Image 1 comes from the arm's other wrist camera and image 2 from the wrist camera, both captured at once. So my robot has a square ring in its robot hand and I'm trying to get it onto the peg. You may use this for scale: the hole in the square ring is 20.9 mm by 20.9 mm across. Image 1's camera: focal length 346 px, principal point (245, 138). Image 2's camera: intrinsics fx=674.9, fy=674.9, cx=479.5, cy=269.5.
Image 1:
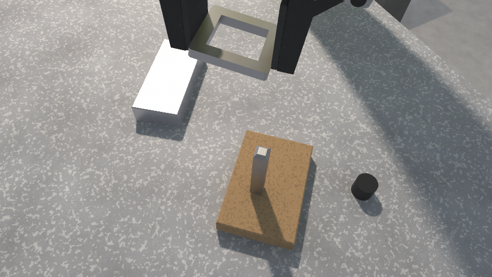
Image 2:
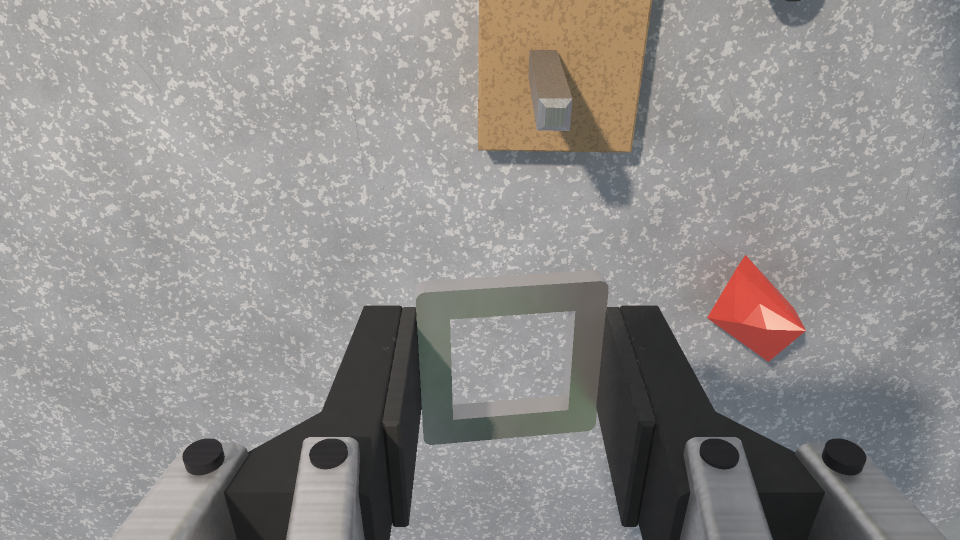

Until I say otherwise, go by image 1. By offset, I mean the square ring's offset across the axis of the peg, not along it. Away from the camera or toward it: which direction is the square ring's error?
Toward the camera.
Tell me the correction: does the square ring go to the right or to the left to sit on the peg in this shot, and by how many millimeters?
To the right, 16.7 millimeters
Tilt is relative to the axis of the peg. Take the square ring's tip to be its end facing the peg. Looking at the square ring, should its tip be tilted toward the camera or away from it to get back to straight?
away
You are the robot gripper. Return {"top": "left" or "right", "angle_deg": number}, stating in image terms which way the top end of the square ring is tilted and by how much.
{"top": "right", "angle_deg": 9}
